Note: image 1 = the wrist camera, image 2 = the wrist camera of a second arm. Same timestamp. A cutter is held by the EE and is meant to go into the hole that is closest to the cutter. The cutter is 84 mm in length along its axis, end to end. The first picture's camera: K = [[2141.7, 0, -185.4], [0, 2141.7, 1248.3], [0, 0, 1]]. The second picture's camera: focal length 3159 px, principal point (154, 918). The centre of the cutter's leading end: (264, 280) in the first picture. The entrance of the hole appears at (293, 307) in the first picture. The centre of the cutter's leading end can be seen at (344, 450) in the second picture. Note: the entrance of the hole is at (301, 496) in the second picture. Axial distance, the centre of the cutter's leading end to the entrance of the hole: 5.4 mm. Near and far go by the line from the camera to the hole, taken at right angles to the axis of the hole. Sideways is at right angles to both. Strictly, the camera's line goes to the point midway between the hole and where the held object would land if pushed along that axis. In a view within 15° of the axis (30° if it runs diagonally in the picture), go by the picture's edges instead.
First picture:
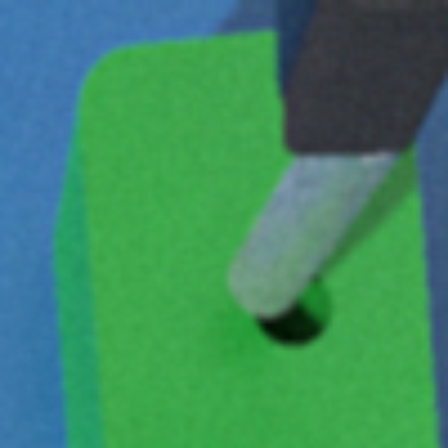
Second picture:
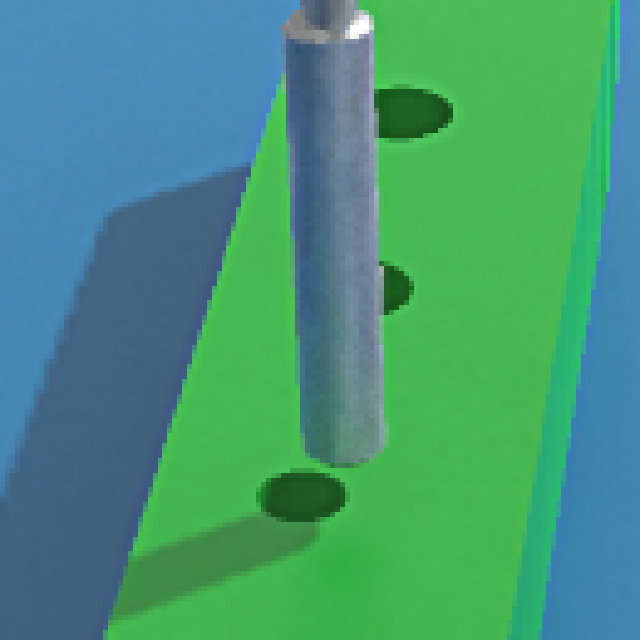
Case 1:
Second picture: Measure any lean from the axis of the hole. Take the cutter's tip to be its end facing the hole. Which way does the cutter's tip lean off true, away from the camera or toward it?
Toward
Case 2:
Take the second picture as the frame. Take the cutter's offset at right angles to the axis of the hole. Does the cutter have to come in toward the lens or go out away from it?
out
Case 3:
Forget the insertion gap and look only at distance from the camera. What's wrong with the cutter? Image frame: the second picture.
Too close to the camera.
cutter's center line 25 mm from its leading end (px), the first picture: (334, 174)
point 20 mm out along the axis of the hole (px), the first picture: (338, 212)
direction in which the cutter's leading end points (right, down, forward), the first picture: [-0.02, -0.10, 0.99]
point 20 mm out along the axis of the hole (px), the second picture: (298, 291)
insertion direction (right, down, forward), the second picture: [0.04, 0.74, 0.68]
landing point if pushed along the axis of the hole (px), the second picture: (344, 503)
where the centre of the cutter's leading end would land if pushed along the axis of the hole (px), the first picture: (254, 304)
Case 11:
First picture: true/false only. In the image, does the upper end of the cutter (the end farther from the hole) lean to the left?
false
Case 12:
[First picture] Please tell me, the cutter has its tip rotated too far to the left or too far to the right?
Too far to the left.
